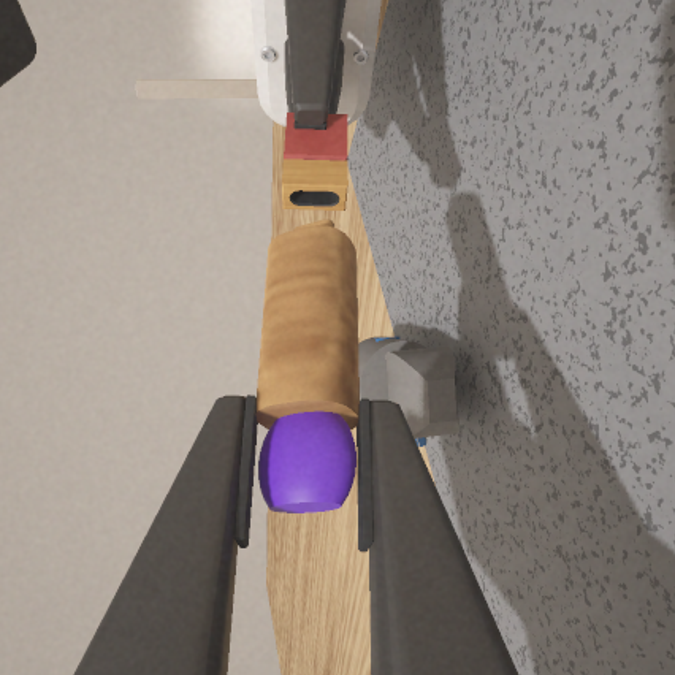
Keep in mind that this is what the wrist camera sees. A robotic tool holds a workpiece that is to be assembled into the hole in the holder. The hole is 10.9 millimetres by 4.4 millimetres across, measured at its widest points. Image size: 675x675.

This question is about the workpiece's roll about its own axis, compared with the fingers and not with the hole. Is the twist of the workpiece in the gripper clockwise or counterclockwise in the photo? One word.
counterclockwise
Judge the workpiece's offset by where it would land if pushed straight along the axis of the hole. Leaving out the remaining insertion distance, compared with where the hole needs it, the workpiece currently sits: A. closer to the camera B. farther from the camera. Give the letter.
A
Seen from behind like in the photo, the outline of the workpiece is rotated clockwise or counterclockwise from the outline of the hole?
counterclockwise
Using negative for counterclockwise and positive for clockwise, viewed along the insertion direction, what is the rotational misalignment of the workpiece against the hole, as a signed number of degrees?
-24.6°
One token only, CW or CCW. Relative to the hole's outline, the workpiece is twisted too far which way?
CCW
